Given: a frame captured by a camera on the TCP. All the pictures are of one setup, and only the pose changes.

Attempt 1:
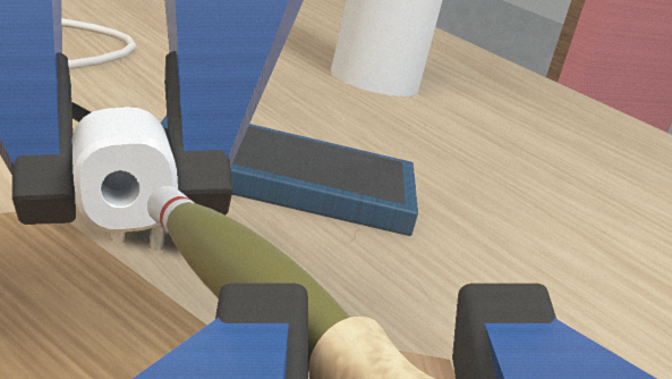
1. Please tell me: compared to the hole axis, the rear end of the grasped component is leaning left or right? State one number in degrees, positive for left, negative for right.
-17
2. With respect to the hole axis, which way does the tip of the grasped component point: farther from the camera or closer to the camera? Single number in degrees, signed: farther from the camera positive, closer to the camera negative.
-3
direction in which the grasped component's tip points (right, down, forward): [-0.49, -0.40, 0.77]

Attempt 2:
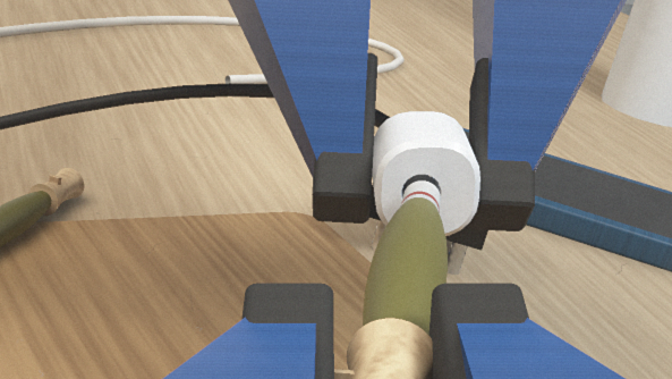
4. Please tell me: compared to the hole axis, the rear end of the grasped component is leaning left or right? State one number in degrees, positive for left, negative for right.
8
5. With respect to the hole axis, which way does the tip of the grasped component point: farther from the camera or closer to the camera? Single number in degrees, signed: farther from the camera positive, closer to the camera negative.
2
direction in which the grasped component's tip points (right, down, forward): [0.18, -0.43, 0.89]

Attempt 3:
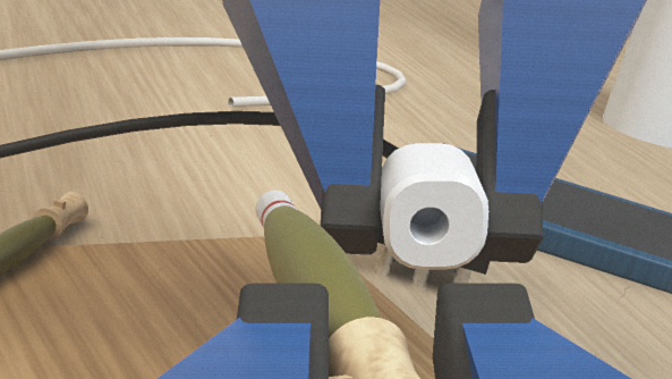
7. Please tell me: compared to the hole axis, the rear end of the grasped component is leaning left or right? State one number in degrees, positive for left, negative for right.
-14
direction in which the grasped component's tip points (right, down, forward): [-0.21, -0.40, 0.89]

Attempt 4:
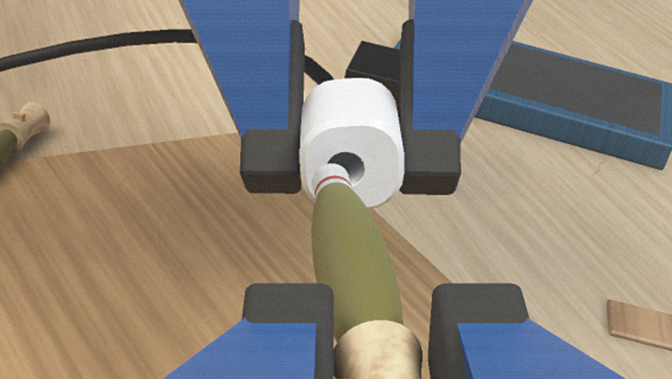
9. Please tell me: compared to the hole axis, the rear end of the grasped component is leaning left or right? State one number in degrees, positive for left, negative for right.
-5
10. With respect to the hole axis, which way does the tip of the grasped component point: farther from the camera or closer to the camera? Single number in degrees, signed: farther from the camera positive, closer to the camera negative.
5
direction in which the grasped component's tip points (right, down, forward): [-0.07, -0.48, 0.88]

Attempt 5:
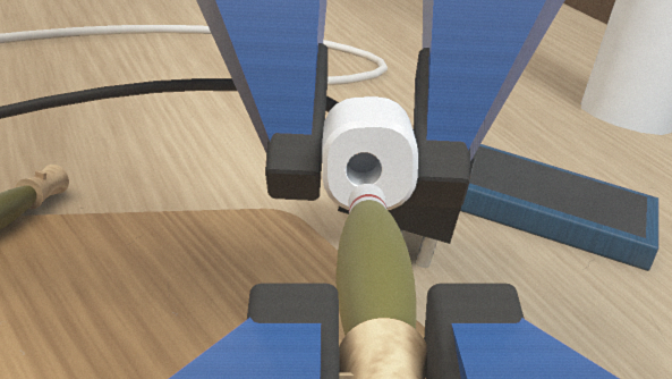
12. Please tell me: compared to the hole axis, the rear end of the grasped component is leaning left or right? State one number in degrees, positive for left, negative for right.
0
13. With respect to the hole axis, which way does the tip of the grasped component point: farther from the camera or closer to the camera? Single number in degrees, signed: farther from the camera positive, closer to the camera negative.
0
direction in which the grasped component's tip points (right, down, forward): [0.03, -0.42, 0.91]

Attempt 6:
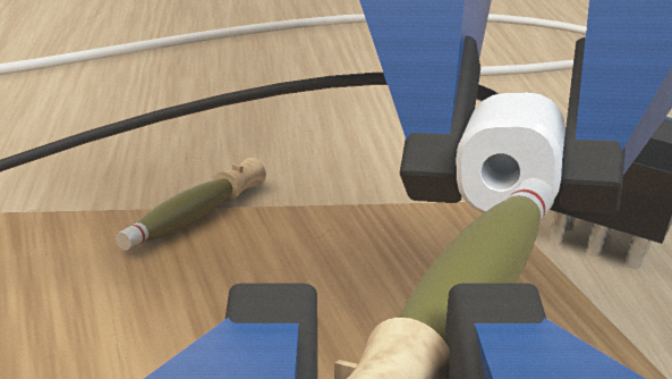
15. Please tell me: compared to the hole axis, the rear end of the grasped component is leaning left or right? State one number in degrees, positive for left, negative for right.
11
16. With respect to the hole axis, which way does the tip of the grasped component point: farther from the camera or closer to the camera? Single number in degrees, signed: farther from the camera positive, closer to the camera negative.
-3
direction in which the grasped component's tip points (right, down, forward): [0.46, -0.42, 0.78]

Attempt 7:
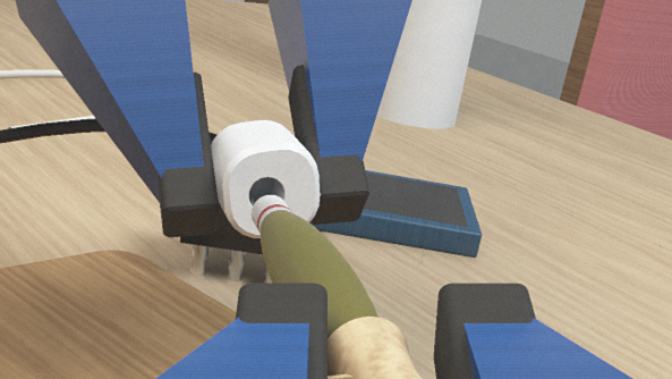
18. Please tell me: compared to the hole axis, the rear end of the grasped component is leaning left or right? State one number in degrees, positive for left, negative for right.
0
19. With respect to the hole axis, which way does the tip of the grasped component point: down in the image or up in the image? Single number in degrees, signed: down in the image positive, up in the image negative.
0
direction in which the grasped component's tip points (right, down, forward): [-0.22, -0.38, 0.90]
